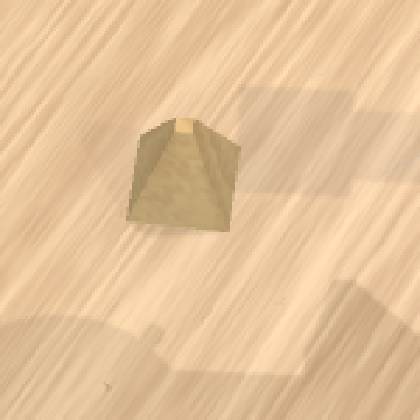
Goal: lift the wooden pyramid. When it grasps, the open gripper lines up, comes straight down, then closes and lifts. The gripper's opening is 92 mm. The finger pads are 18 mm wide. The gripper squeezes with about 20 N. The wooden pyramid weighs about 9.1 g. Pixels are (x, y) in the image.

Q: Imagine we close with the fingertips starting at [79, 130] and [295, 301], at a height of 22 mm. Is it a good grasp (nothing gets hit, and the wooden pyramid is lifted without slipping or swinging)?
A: No
